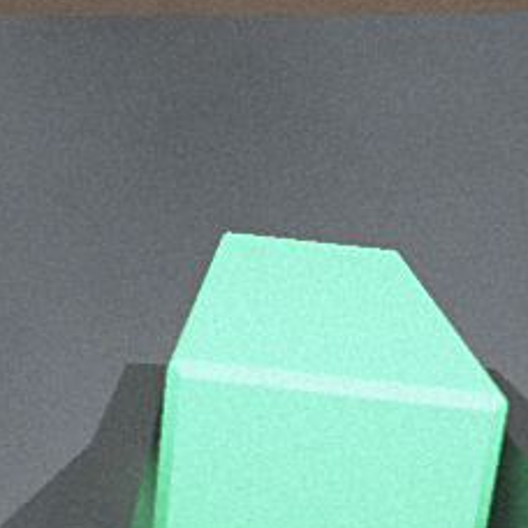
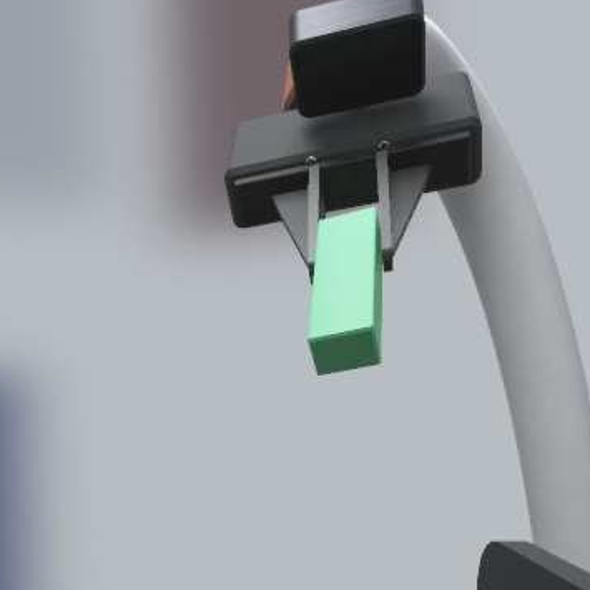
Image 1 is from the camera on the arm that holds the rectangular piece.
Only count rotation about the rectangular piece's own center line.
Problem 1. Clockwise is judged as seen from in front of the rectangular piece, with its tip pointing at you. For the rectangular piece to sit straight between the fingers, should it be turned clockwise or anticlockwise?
clockwise

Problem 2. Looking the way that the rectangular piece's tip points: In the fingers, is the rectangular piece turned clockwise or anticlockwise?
clockwise

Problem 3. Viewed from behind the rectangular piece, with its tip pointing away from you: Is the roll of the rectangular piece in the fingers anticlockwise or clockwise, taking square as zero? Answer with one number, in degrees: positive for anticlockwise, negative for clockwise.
-5

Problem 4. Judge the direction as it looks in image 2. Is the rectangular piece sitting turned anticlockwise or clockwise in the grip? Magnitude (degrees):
anticlockwise, 5 degrees
